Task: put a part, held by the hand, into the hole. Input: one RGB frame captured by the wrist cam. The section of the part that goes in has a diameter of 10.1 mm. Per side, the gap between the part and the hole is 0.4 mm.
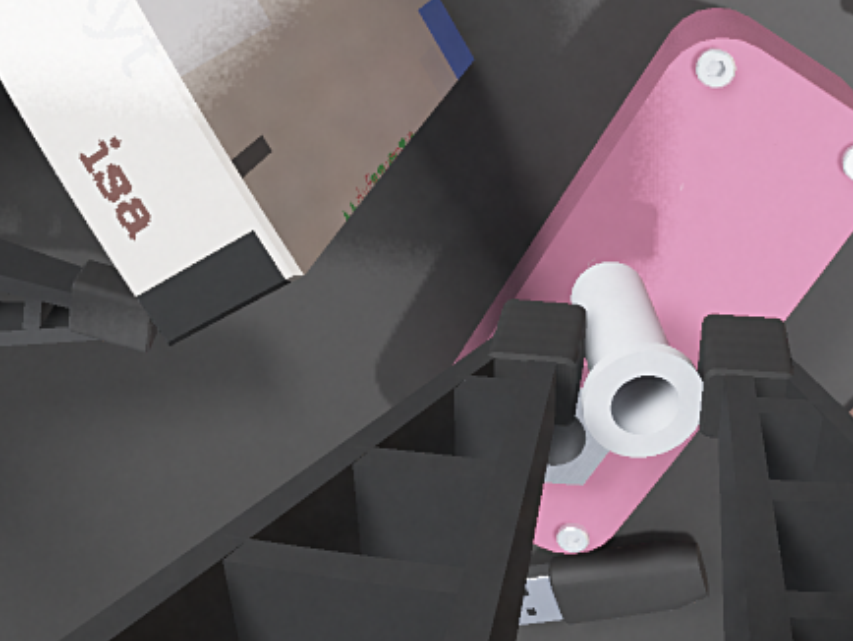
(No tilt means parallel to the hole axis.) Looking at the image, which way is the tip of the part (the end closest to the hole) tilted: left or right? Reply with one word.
left

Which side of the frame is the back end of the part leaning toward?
Right

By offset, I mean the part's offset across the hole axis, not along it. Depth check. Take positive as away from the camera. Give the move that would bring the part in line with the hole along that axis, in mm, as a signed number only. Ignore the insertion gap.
+29

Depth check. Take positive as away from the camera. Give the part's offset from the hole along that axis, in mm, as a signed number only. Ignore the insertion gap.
-29

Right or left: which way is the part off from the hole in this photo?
It's off to the right.

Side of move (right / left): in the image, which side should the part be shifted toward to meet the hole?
Left

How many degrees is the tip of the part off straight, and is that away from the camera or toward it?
2°, away from the camera

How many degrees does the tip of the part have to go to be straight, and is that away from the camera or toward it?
2°, toward the camera
